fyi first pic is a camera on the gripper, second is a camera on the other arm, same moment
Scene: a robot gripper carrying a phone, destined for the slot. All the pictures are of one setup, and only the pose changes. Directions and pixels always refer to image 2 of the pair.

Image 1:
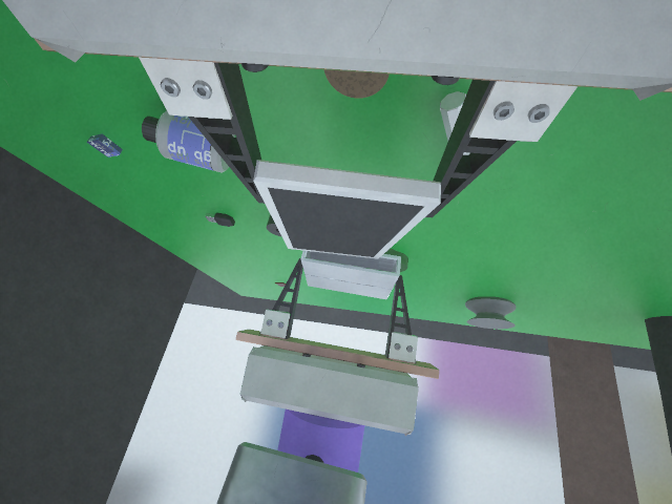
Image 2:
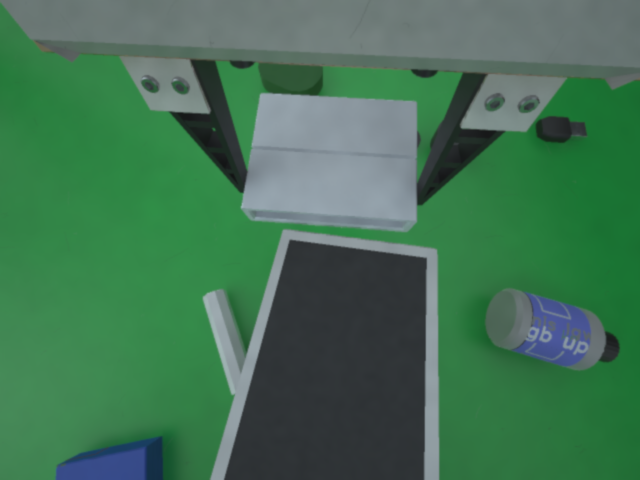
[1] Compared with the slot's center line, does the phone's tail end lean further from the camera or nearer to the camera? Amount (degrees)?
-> nearer, 13.9°
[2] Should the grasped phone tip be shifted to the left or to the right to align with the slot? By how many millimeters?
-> left, 12 mm
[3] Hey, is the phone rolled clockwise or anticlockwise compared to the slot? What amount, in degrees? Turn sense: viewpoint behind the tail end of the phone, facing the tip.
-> anticlockwise, 4.6°
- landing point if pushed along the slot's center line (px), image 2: (357, 224)

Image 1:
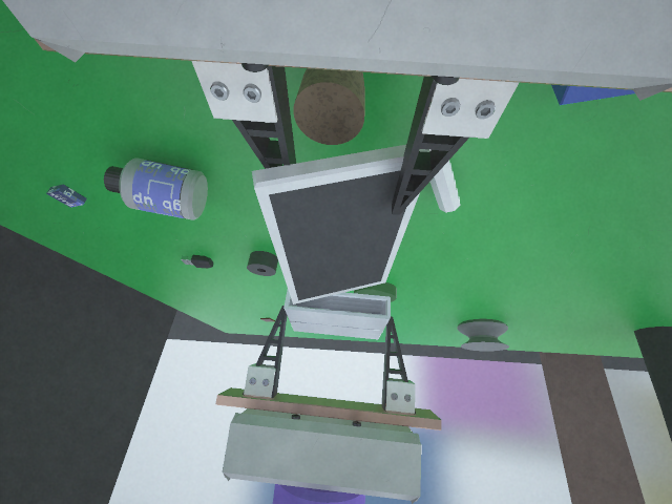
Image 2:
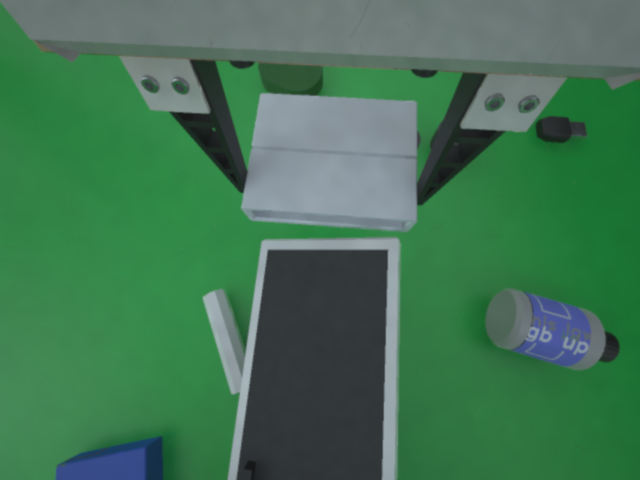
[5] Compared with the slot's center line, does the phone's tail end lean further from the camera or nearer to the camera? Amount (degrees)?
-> 0.0°
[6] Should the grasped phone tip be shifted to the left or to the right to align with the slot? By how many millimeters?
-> 0 mm
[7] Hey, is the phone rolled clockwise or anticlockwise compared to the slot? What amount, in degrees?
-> anticlockwise, 20.0°
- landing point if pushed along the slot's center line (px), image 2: (328, 225)

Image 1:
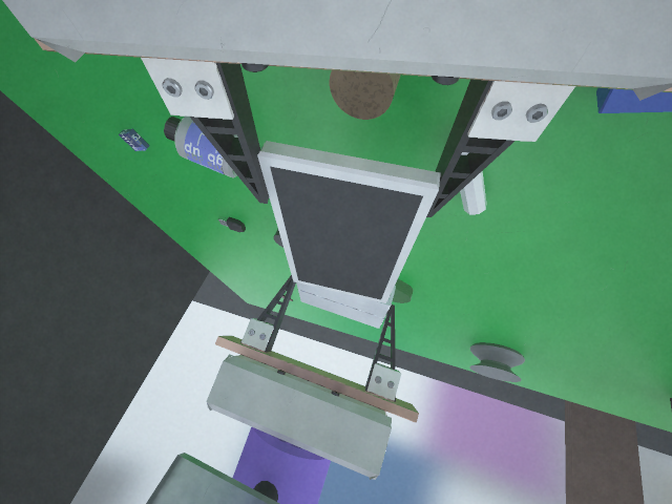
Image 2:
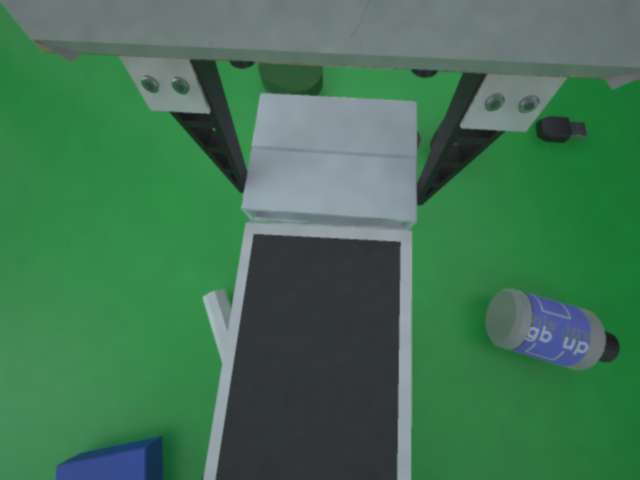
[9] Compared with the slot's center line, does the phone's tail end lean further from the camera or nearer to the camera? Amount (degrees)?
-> nearer, 0.5°
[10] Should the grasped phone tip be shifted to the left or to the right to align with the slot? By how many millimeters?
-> 0 mm
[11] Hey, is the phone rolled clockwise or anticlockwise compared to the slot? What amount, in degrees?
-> anticlockwise, 5.4°
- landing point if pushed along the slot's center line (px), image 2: (327, 213)
